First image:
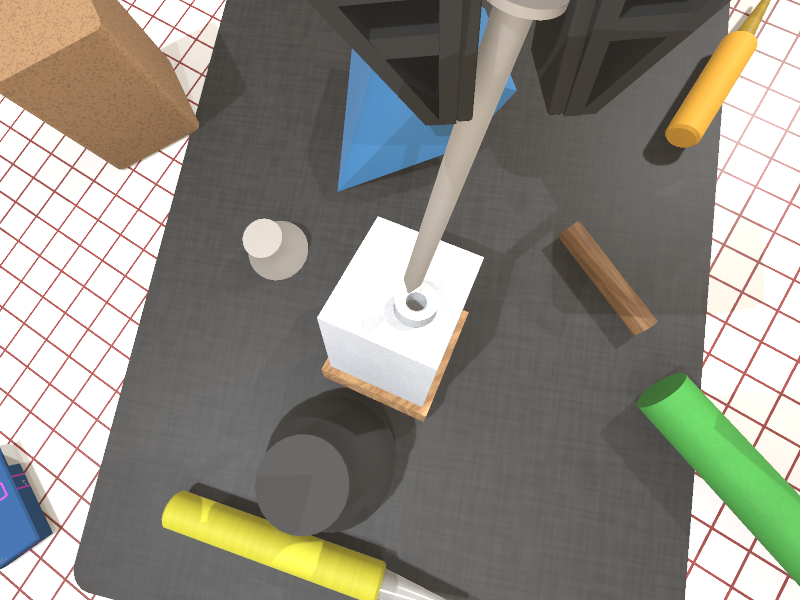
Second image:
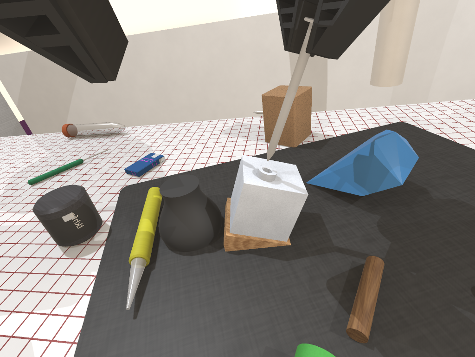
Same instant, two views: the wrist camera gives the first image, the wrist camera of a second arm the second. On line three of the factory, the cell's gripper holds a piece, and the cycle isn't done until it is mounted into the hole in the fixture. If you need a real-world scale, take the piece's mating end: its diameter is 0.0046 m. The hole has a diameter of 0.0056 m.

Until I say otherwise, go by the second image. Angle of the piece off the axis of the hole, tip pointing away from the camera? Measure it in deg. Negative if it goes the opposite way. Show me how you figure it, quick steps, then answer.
If it were straight, the piece would be seen about 64° from end-on
It's seen about 58° from end-on
Its tail end leans 64 - 58 = 6° nearer to the camera, so its tip points further from the camera
=> +6

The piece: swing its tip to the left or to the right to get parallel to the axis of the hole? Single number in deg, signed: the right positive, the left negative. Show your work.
Tip at [267, 160]
50 mm back along its center line: [297, 74]
If it were straight, that would be at [296, 72]
The difference has a component of 2.2 px to the right
At about 2.11 px/mm, that's 2.2 / 2.11 = 1.0 mm
Its tail end leans asin(1.0 / 50) = 1° that way, so its tip points to the left
=> +1

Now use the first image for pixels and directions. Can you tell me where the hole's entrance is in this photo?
[416, 300]

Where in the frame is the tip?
[408, 292]

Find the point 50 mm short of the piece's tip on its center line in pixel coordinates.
[464, 143]

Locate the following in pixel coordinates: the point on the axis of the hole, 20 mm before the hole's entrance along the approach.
[424, 258]

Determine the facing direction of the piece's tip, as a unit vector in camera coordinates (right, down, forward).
[-0.15, 0.41, 0.90]

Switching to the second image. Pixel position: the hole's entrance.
[267, 169]

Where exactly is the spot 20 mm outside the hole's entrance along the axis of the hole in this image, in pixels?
[277, 139]

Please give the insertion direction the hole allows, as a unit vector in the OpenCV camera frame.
[-0.22, 0.82, 0.52]

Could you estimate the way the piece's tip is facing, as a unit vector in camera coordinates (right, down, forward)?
[-0.21, 0.76, 0.61]

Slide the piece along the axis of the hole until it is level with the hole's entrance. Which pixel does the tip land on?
[265, 167]

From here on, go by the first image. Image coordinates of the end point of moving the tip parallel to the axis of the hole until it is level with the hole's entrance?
[407, 300]

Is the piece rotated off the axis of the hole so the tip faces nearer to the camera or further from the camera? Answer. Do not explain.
Further
